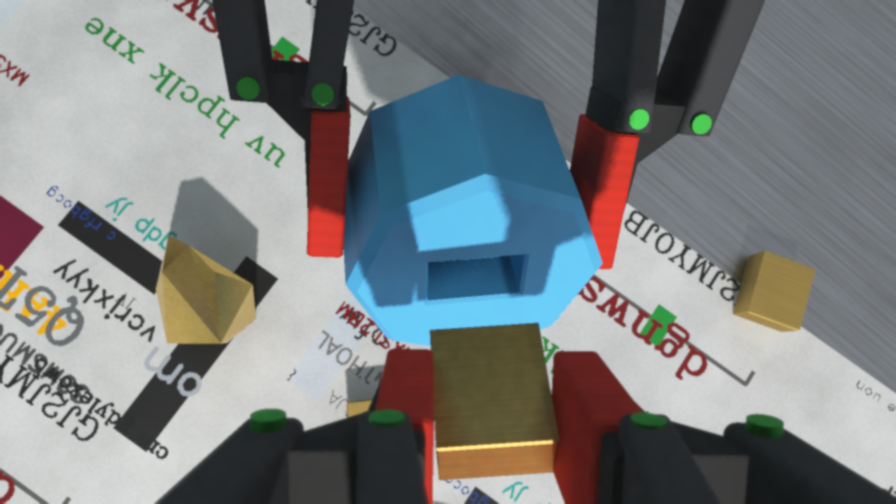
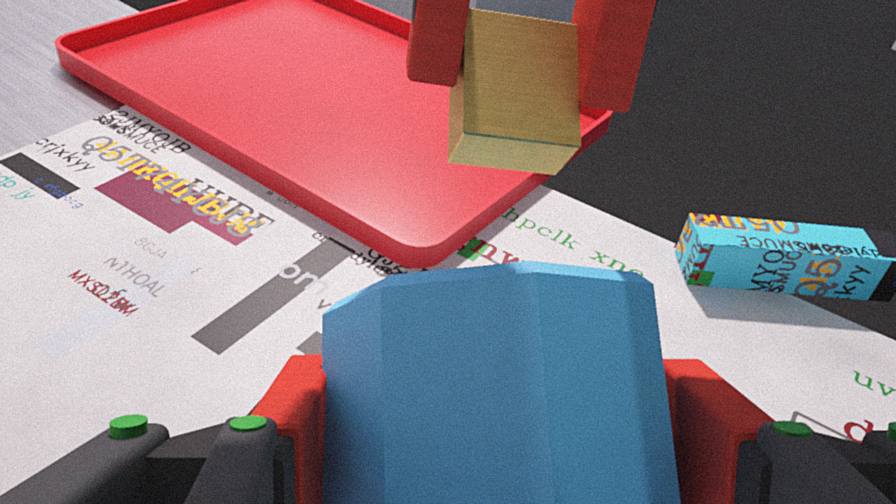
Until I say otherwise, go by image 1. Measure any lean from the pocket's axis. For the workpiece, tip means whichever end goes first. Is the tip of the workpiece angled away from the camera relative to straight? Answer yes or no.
no

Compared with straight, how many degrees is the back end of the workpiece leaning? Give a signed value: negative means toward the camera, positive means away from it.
+1.5°

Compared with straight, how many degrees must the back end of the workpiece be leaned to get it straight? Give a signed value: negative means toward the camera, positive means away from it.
-1.5°

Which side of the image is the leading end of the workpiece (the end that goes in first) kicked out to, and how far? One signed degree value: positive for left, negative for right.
-4.8°

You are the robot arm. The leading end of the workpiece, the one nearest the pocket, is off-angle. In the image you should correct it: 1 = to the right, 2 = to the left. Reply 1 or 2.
2

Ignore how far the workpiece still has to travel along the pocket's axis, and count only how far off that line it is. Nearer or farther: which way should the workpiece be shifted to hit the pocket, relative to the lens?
Farther

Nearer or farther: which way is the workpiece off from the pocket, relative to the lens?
Nearer

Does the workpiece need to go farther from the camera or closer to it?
Farther from the camera, by 8.7 mm.

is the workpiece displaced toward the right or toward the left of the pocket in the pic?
toward the left

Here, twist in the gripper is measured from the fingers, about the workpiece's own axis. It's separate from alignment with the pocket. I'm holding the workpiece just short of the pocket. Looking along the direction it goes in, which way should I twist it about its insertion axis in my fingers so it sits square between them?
Clockwise

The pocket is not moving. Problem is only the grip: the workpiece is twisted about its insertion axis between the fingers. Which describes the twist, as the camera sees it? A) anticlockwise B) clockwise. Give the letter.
A

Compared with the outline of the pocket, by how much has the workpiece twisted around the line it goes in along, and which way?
Anticlockwise, 3.7°.

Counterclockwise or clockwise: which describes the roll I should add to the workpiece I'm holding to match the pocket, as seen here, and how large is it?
Clockwise, 3.7°.
